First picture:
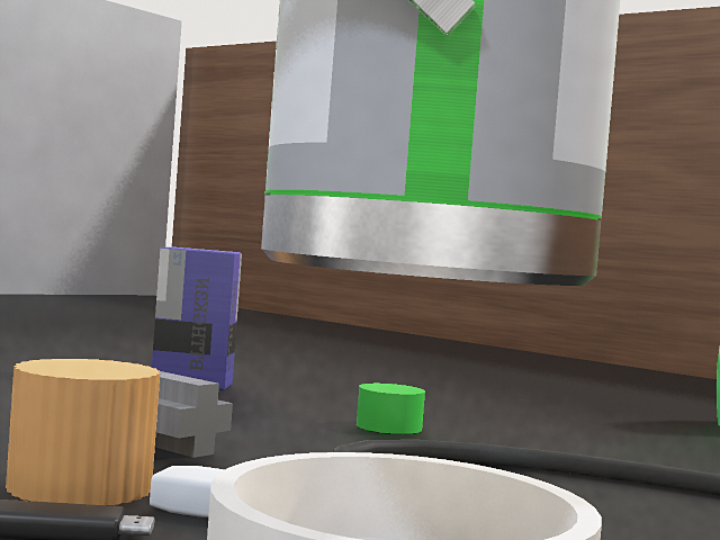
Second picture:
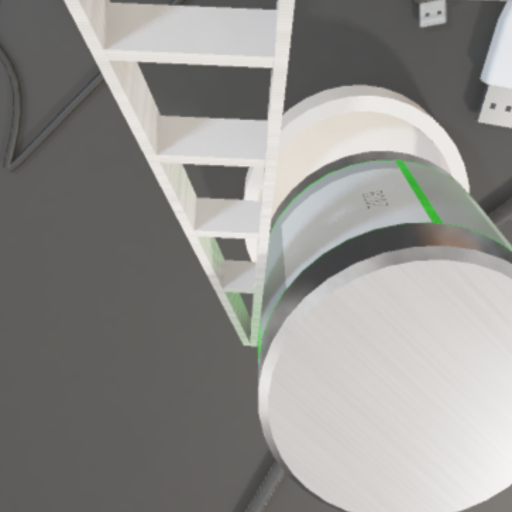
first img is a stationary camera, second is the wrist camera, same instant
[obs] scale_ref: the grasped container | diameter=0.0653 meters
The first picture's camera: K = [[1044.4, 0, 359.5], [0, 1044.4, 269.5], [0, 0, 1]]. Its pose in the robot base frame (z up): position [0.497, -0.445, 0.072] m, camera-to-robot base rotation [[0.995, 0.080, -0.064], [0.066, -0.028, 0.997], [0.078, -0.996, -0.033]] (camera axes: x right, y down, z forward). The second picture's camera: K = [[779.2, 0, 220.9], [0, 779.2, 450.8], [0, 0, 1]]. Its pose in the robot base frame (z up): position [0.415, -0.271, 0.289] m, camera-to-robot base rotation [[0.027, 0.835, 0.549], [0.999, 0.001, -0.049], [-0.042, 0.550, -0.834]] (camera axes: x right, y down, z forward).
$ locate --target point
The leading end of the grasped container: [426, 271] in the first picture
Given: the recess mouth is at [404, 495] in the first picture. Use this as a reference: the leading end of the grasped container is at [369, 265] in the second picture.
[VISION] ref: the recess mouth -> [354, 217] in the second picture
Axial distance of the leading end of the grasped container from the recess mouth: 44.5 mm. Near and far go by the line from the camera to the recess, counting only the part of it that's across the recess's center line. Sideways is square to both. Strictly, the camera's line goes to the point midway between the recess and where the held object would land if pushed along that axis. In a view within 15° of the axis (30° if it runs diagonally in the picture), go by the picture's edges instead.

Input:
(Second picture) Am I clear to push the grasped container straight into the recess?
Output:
Yes. It's lined up and straight, so push it straight in.
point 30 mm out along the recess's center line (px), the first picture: [416, 344]
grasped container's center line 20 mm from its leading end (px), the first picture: [434, 169]
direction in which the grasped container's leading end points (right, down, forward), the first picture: [-0.08, 1.00, 0.03]
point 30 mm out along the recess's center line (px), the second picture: [364, 246]
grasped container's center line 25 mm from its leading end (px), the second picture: [380, 297]
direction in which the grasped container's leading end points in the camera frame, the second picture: [0.04, -0.55, 0.83]
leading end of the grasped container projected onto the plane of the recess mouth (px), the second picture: [354, 219]
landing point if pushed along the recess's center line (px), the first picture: [408, 495]

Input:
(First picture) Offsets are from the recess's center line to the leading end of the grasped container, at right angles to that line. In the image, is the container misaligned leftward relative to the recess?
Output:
No
